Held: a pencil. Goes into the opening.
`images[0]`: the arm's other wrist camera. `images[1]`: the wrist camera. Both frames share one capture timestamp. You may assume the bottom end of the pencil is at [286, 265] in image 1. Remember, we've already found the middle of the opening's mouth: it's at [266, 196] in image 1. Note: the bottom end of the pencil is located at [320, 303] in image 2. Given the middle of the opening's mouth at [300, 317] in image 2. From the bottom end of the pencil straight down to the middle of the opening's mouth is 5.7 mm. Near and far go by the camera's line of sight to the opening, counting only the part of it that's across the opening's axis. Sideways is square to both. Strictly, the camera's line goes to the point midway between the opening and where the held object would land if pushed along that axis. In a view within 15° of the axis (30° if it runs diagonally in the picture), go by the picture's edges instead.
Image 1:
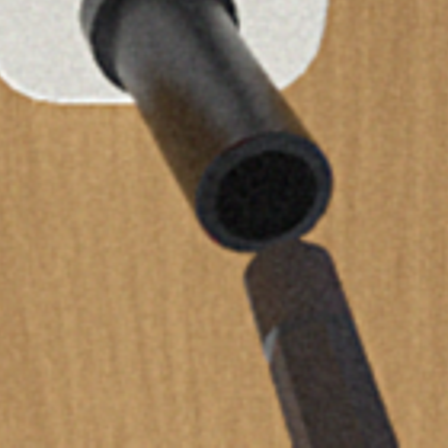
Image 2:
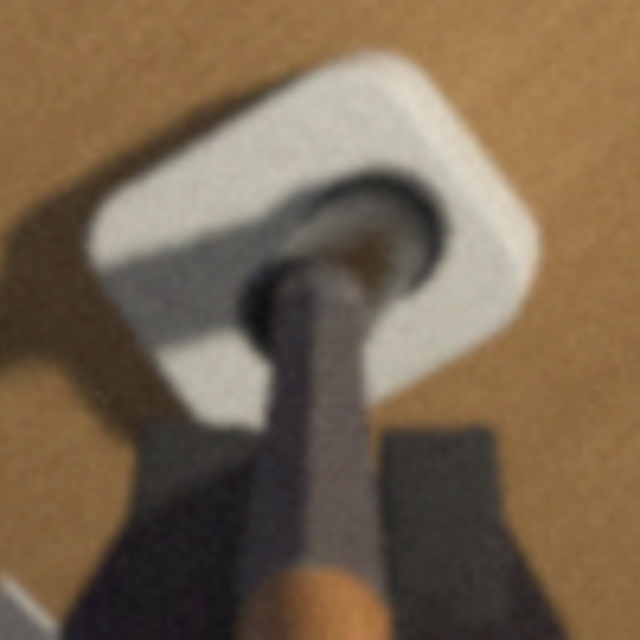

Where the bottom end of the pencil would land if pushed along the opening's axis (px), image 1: [268, 237]
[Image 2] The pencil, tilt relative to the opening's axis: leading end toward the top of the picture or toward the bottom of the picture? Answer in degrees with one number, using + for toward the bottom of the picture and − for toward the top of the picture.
4
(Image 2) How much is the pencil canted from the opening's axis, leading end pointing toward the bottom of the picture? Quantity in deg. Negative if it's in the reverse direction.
4
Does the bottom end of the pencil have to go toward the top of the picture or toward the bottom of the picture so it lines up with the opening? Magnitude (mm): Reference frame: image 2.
Down, 3.6 mm
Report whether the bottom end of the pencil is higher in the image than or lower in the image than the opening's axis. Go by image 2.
Higher
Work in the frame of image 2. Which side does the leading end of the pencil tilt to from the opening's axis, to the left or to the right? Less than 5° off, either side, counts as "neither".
Left
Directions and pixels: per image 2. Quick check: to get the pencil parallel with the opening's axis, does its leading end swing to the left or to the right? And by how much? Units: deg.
Right, 13°
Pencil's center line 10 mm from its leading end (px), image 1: [309, 336]
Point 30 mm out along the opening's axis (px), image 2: [224, 396]
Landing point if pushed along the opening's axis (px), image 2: [332, 290]
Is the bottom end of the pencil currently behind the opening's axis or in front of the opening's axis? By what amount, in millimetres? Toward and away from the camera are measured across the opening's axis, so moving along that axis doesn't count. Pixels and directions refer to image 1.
Behind, 4.7 mm
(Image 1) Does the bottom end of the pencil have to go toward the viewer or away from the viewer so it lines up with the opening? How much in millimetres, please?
Toward, 4.7 mm
